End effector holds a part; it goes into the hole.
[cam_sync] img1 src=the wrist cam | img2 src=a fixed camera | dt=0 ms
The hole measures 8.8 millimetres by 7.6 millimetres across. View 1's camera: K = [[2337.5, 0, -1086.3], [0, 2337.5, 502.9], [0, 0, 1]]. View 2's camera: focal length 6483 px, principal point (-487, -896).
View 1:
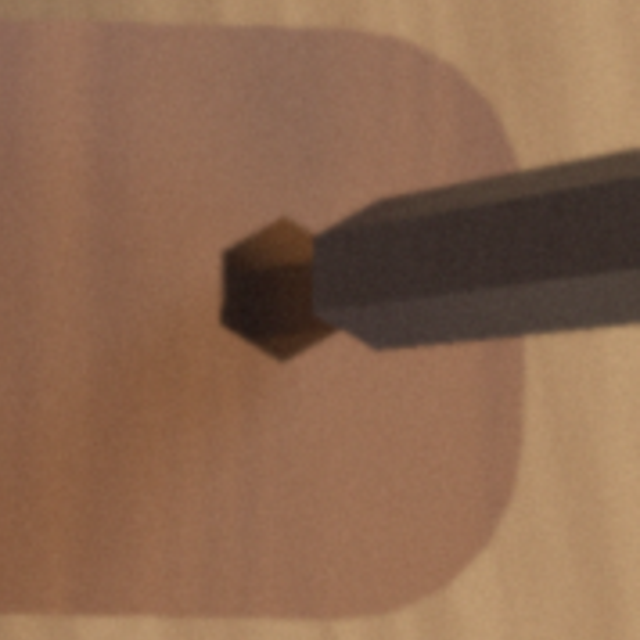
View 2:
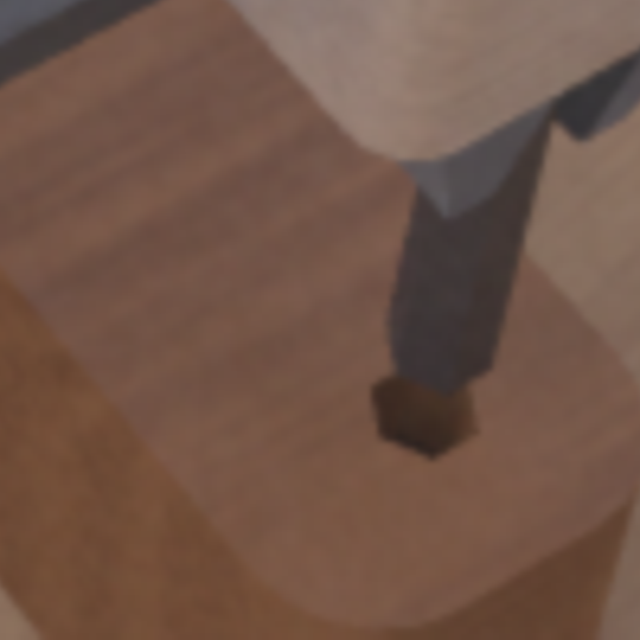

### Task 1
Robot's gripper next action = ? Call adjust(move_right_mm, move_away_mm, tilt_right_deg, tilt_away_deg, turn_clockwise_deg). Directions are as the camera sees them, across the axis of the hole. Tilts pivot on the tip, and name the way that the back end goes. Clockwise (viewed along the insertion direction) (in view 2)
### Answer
adjust(0.0, 0.0, 0, 0, 0)
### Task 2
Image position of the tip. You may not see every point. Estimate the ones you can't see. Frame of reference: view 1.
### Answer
(371, 276)
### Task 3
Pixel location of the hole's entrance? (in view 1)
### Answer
(283, 289)
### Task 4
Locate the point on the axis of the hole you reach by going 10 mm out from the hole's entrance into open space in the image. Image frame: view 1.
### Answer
(397, 272)
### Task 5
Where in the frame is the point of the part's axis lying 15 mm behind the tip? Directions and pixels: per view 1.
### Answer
(572, 245)
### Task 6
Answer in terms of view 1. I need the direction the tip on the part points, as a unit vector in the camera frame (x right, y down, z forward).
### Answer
[-0.04, 0.00, 1.00]
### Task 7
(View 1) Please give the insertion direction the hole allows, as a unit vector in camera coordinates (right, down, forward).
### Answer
[-0.04, 0.00, 1.00]
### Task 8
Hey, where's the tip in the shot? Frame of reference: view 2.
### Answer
(437, 350)
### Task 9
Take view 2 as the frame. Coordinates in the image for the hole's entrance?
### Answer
(424, 410)
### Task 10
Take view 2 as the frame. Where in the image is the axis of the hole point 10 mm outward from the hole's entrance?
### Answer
(441, 335)
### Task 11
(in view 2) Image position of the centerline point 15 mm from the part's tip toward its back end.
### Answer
(465, 235)
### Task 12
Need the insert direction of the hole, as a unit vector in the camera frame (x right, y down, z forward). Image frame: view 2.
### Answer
[-0.03, 0.70, 0.72]
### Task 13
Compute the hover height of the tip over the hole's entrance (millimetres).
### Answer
8 mm
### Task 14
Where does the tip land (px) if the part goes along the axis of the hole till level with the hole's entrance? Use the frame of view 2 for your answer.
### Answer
(423, 409)
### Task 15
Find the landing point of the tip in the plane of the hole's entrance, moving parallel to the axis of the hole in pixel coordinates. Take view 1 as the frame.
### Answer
(282, 289)
